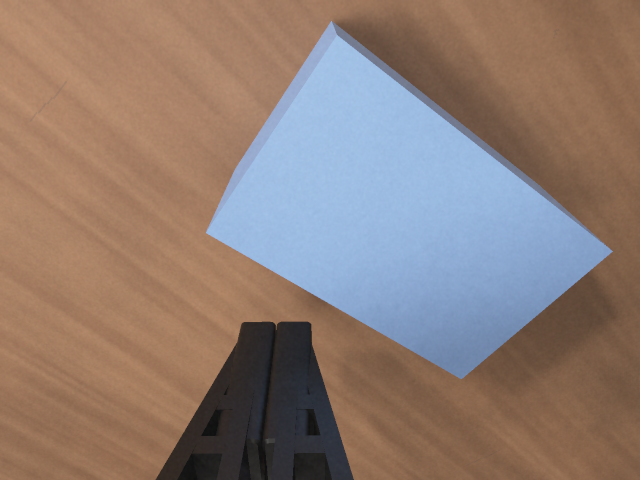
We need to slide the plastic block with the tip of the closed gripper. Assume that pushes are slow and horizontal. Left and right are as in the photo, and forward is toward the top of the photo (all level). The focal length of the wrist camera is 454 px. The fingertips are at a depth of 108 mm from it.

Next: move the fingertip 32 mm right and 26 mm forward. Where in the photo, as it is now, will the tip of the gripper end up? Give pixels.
[425, 253]

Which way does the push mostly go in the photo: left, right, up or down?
right

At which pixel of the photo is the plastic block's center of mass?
[398, 204]

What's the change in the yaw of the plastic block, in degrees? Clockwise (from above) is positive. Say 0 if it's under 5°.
-33
